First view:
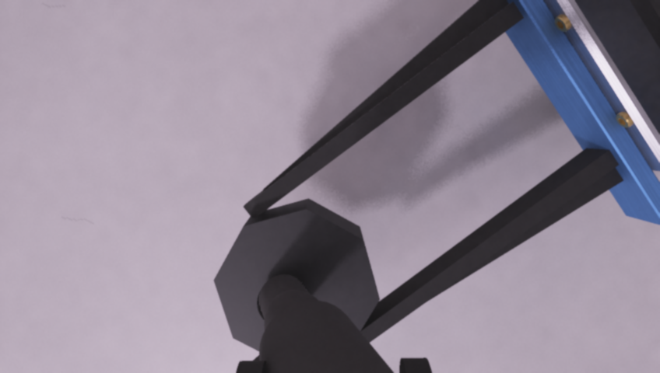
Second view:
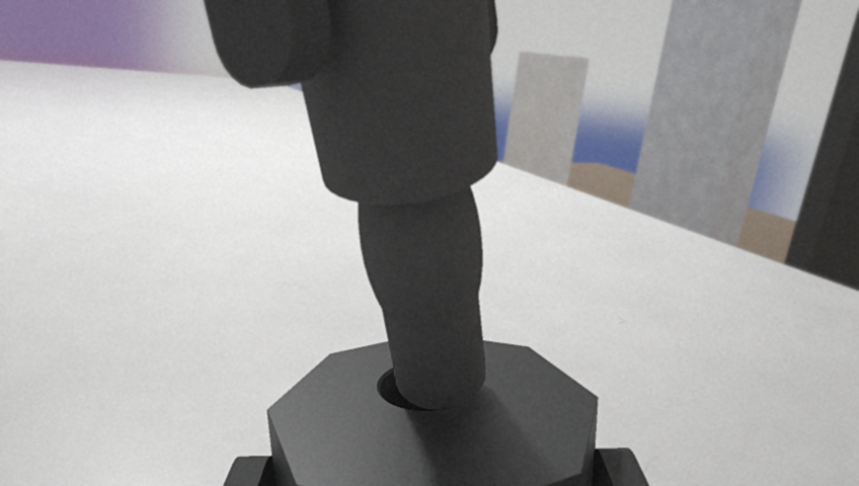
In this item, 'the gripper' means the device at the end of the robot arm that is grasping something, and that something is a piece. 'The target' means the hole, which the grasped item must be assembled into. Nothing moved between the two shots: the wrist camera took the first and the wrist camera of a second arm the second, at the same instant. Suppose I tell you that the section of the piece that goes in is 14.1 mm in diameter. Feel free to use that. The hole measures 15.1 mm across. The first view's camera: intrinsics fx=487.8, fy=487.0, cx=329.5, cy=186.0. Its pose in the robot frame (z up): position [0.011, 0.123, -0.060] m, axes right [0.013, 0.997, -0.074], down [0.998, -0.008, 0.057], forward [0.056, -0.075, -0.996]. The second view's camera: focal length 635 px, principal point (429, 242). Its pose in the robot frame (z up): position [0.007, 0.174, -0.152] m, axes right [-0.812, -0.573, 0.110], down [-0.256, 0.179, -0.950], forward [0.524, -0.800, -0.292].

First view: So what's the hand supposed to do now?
Swing the piece's back end 13 deg left and 7 deg farther from the camera, pivoting on its leading end. Move the piece 0.7 mm right and 2.7 mm farther from the camera. Then push it straight in.
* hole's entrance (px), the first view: (283, 303)
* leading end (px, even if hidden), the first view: (282, 297)
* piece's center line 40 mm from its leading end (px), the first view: (312, 355)
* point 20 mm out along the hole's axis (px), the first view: (276, 334)
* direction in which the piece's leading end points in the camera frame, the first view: [-0.26, -0.10, 0.96]
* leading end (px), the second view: (441, 377)
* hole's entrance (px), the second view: (427, 383)
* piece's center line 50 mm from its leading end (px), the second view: (393, 54)
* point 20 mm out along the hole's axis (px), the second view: (423, 264)
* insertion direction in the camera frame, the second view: [0.02, 0.96, 0.29]
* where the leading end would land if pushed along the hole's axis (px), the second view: (441, 388)
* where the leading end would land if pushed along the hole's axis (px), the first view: (283, 294)

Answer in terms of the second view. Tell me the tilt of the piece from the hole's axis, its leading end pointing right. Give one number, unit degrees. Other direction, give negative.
6
